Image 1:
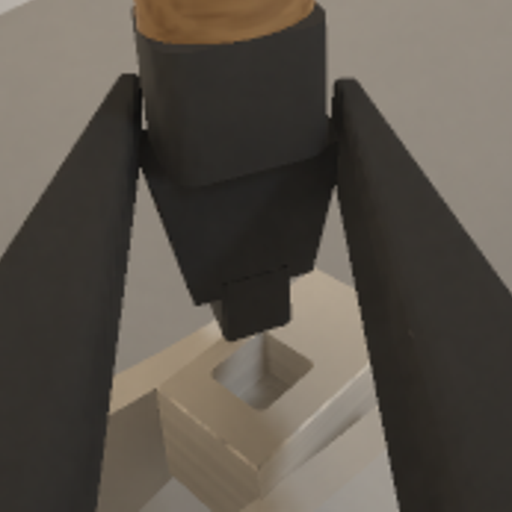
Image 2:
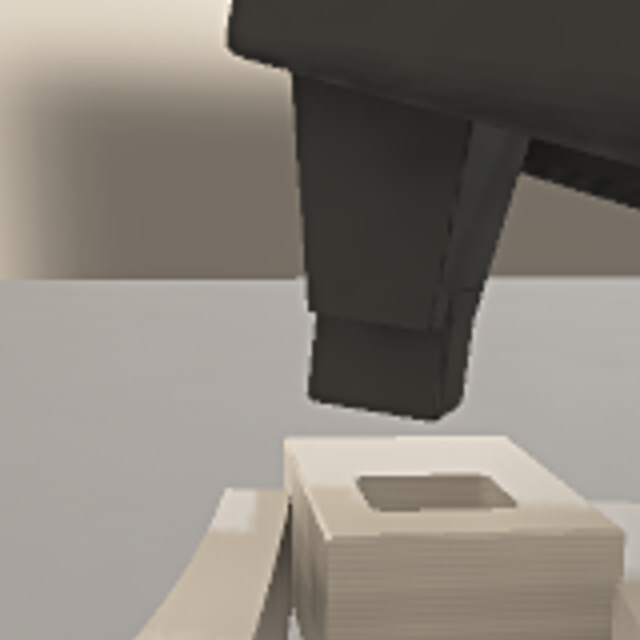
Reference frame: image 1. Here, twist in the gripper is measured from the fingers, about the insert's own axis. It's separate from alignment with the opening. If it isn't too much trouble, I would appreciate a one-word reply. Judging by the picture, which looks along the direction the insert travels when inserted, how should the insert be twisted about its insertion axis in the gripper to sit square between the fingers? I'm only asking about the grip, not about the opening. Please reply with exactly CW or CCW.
CW

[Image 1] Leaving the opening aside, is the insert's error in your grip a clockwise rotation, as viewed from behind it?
No

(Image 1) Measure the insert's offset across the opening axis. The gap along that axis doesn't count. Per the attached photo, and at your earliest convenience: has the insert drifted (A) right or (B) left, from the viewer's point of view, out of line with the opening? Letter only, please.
B

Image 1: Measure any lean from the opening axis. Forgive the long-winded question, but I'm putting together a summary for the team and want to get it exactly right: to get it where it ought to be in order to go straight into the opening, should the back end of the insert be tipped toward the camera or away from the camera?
Away

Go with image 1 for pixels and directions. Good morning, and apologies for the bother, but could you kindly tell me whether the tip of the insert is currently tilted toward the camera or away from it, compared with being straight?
Away

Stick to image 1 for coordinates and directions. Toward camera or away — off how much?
5 mm away from the camera.

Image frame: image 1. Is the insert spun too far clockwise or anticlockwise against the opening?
clockwise

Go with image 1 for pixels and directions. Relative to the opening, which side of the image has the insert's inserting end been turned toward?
Left

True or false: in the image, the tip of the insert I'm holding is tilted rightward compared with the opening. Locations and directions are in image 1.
False
